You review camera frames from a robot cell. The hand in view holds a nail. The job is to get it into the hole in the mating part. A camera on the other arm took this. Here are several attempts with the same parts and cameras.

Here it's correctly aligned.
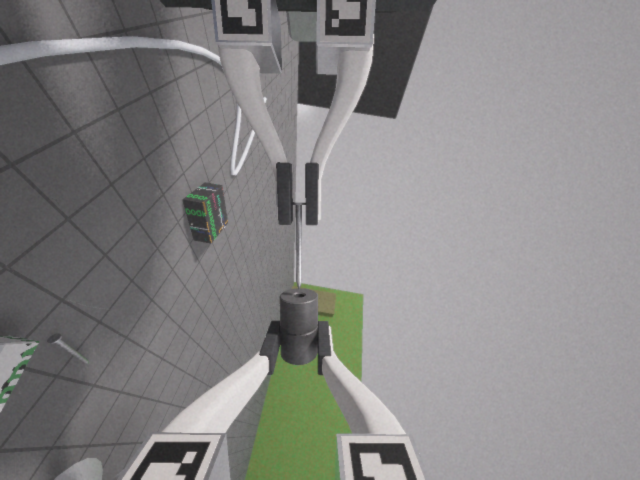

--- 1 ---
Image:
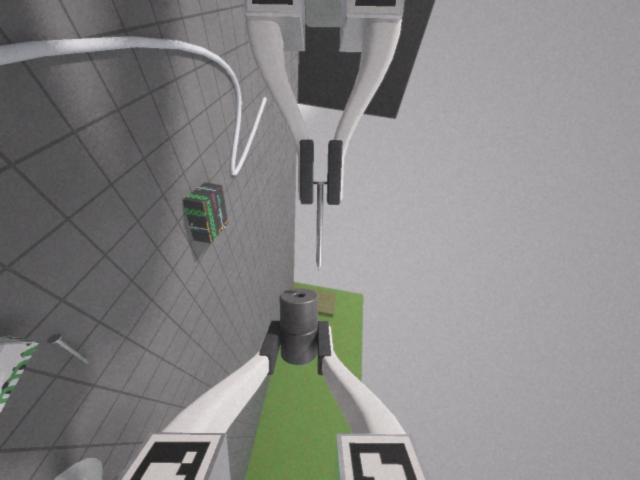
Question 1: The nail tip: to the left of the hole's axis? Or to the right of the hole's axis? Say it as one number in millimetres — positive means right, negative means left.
9

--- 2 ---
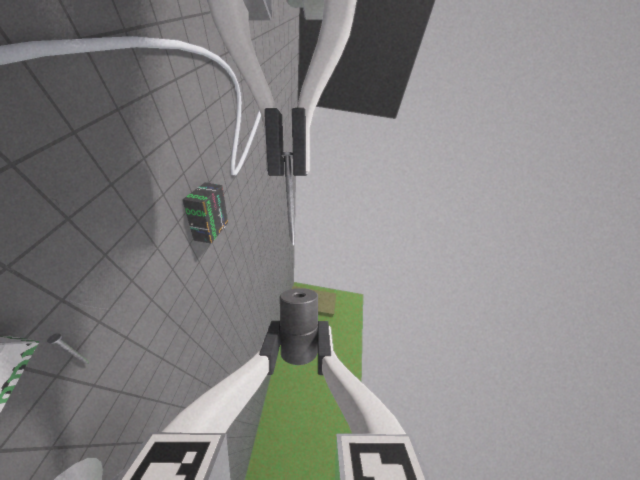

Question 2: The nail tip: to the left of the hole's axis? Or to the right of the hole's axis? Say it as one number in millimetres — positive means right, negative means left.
-3

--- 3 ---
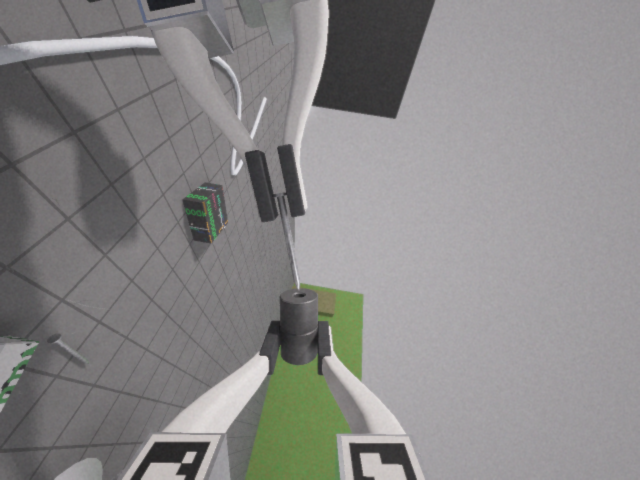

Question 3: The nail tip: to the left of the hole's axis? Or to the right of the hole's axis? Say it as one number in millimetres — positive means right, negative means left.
0

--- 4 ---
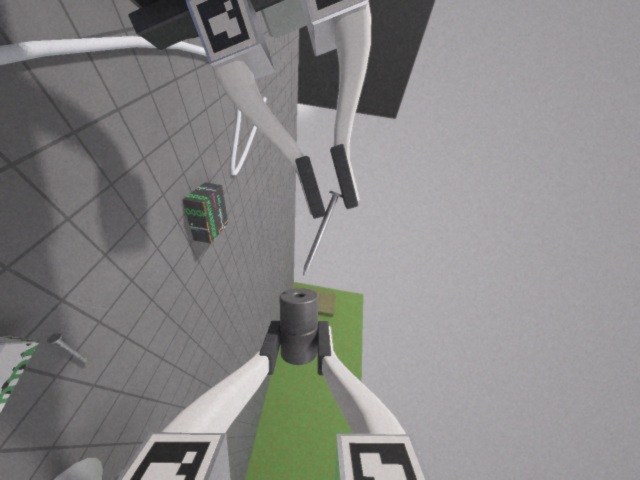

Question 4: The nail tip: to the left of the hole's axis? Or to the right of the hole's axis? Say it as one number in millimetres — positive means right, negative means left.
2

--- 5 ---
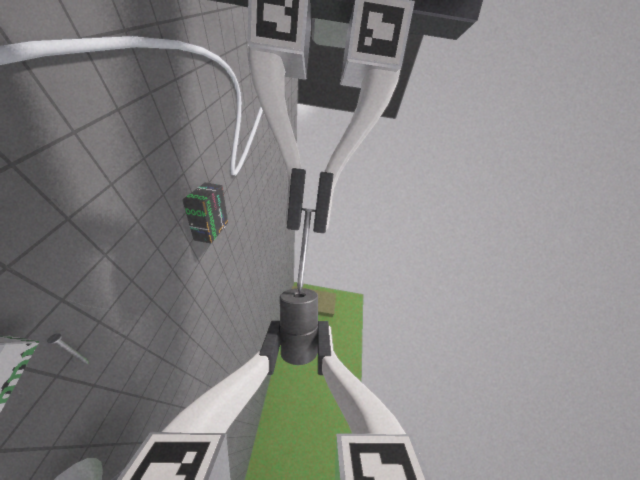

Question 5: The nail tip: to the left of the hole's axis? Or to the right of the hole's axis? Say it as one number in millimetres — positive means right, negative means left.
0

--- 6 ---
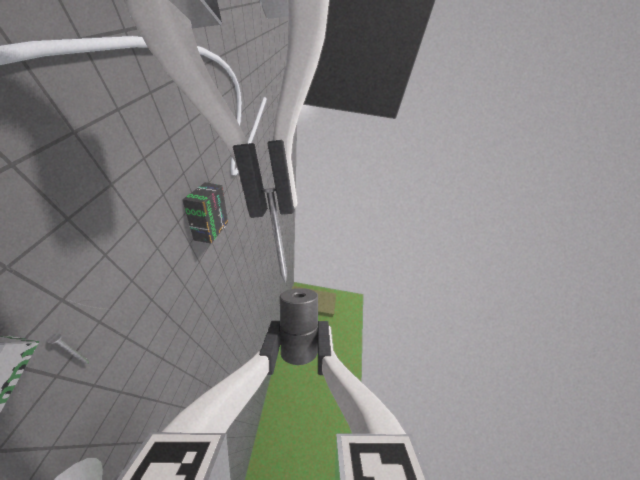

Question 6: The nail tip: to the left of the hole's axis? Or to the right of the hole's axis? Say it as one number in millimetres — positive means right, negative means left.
-6

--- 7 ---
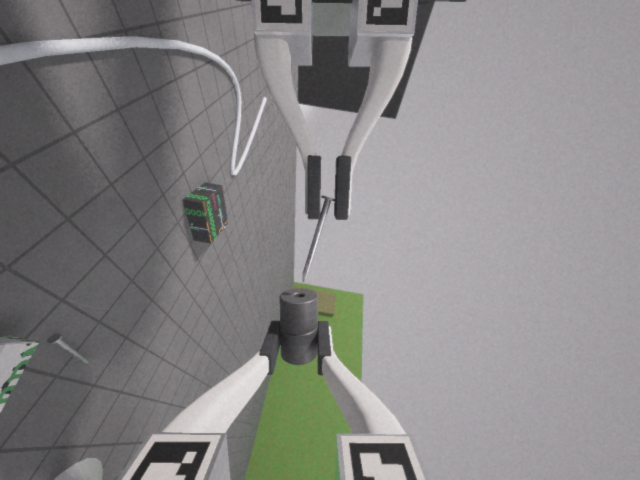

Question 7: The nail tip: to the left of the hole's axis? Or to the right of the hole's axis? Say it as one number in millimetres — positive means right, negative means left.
2
